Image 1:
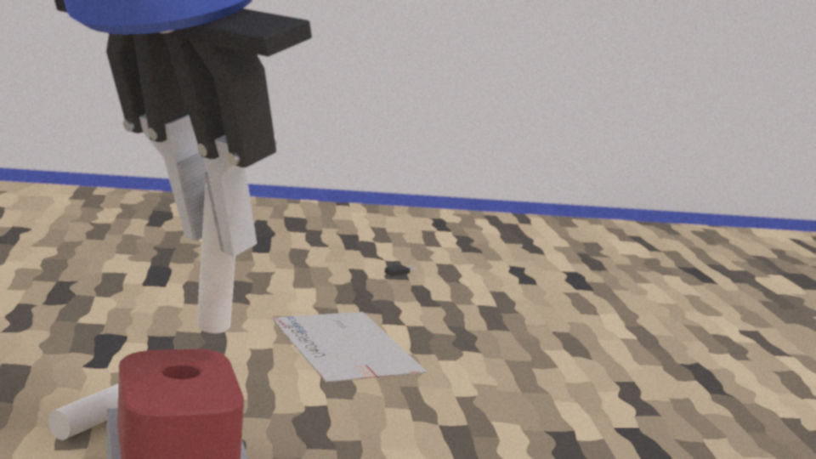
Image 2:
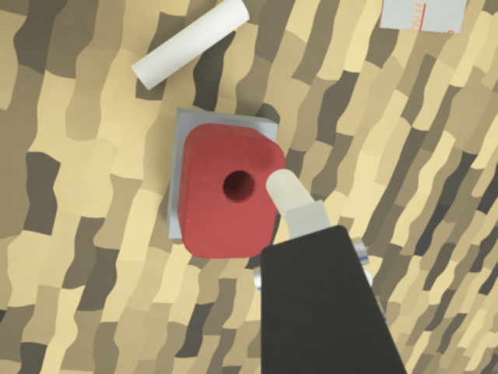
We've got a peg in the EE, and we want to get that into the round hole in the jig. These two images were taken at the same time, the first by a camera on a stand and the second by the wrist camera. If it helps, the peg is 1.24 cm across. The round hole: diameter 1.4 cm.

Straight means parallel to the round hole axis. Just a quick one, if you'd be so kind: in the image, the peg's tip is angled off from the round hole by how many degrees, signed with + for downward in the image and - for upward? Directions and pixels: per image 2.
-9°
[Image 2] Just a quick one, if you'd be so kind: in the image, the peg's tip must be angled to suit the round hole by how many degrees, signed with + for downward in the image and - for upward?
+9°
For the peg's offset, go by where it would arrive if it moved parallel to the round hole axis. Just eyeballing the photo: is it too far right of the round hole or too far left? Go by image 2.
It's too far right.
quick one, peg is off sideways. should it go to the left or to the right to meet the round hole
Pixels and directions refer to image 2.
to the left
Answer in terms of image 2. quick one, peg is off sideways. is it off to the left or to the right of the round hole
to the right
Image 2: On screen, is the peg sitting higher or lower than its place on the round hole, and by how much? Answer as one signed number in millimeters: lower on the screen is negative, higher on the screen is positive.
+5.4 mm
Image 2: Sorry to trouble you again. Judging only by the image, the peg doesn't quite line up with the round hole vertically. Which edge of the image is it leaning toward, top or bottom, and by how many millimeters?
Top, 5.4 mm
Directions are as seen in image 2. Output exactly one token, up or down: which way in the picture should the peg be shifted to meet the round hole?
down
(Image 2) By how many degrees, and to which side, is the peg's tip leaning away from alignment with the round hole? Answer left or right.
2 degrees, right
